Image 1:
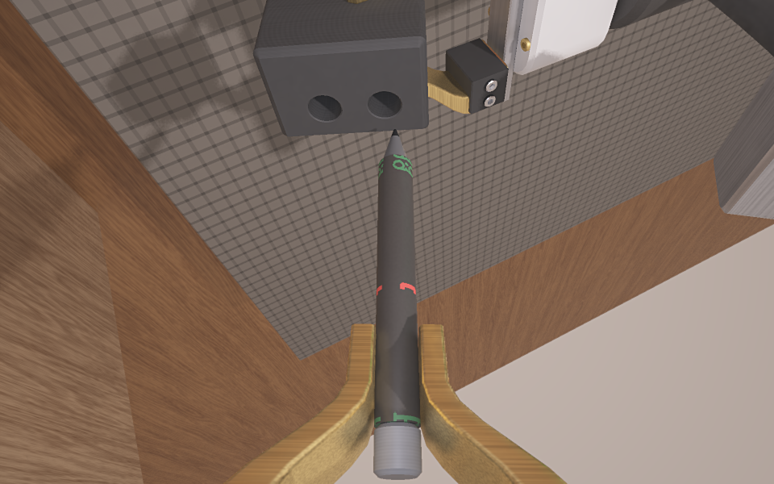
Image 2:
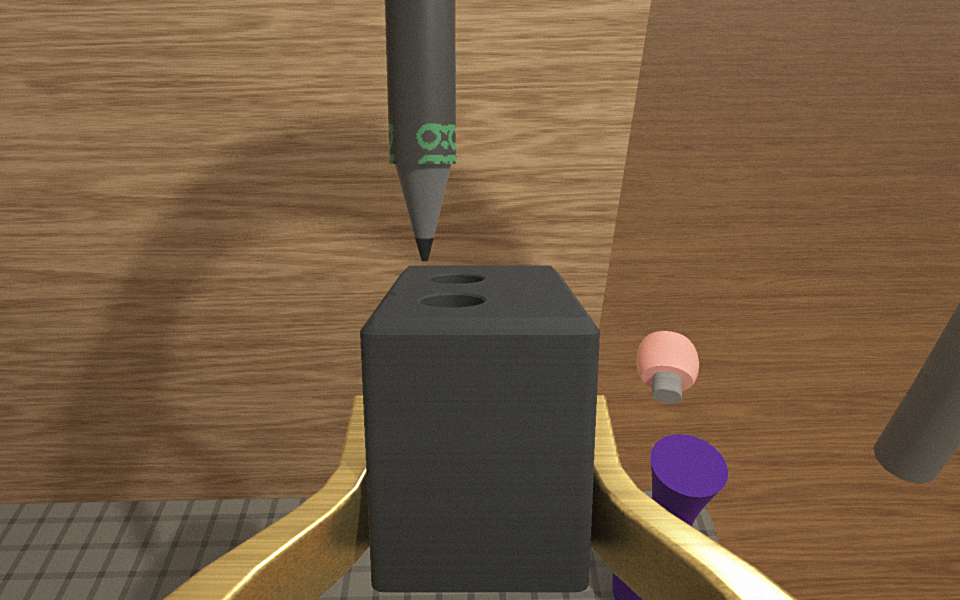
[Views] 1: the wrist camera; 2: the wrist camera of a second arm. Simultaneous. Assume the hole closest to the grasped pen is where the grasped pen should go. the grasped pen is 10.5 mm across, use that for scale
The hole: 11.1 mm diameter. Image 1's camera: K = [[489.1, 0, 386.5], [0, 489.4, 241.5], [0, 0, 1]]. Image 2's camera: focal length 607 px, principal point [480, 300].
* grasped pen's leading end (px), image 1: [395, 130]
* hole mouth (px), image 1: [384, 105]
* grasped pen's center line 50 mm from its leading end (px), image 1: [396, 261]
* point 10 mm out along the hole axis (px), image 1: [383, 127]
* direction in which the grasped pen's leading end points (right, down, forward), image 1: [0.00, -0.84, 0.54]
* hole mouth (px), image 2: [452, 299]
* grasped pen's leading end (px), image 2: [424, 260]
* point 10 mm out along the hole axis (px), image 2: [451, 241]
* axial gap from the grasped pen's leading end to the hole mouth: 7 mm
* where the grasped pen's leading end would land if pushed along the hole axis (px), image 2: [425, 303]
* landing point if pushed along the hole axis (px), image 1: [395, 114]
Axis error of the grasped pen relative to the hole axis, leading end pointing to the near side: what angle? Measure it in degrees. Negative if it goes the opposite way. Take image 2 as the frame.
-1
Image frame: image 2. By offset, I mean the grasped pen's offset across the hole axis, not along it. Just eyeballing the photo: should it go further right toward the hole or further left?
It should go further right.
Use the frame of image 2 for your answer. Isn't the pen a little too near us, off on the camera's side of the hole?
Yes
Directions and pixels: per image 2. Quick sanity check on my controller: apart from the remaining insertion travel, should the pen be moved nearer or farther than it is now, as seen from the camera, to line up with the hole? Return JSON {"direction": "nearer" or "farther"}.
{"direction": "farther"}
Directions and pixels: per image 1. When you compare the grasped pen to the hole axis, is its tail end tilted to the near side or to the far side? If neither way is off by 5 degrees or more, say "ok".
ok
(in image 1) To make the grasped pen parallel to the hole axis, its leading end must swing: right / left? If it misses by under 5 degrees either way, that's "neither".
neither
